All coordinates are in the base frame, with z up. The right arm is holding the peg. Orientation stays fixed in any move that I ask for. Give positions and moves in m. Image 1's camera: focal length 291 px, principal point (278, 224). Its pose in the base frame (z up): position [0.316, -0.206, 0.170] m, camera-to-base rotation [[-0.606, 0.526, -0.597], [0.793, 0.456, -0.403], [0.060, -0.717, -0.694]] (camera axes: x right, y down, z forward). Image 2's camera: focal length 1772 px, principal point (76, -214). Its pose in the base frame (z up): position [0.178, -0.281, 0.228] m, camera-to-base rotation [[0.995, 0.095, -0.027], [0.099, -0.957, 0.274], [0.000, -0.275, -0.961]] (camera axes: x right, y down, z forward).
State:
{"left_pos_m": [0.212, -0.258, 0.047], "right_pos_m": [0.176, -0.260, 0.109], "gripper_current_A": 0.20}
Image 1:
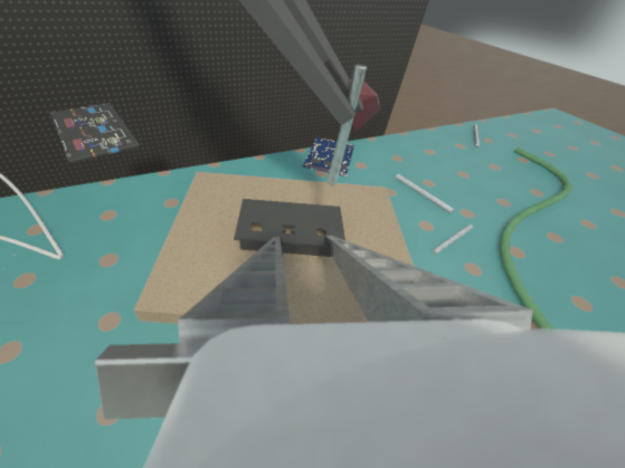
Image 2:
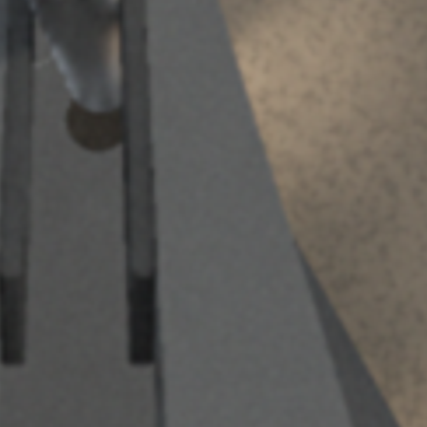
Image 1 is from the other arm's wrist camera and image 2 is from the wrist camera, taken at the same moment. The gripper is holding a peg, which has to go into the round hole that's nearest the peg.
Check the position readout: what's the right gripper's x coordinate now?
0.176 m
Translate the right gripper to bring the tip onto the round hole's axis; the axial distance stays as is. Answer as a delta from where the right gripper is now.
[0.000, 0.001, 0.000]
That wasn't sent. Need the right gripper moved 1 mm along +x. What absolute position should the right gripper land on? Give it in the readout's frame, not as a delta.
[0.177, -0.260, 0.109]
